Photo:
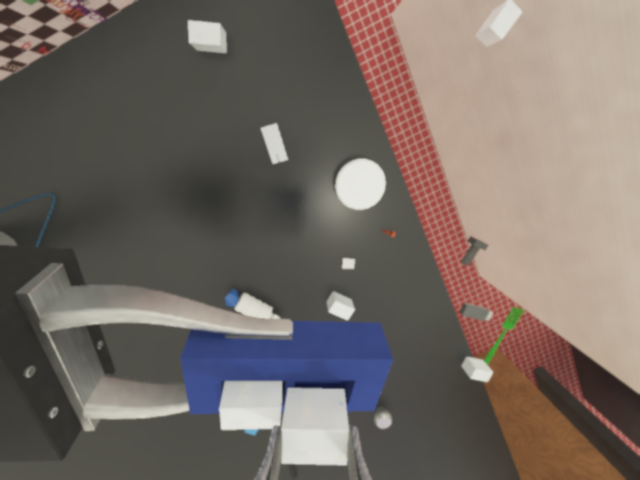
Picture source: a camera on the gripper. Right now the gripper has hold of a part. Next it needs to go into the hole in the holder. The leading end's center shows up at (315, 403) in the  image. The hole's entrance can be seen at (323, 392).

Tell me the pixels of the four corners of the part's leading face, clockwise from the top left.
(288, 388), (343, 389), (341, 417), (288, 416)

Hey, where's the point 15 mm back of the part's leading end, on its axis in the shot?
(315, 425)

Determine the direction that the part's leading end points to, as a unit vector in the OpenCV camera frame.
[0.00, -0.21, 0.98]

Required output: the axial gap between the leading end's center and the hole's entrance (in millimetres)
7 mm

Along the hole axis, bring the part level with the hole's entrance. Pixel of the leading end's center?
(314, 391)

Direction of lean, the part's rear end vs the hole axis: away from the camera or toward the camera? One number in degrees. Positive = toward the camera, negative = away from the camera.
19

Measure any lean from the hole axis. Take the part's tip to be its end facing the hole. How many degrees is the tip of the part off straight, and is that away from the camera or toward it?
19°, away from the camera

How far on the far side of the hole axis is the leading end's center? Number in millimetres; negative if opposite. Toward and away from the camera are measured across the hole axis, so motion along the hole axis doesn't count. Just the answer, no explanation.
-3

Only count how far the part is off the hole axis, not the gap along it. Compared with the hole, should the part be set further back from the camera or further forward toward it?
Further back

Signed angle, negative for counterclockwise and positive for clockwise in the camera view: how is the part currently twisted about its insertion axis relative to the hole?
-5°

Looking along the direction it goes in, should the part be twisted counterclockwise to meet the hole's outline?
No.

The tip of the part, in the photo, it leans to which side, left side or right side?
right

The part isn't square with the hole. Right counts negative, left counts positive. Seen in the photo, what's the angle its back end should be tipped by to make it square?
-4°
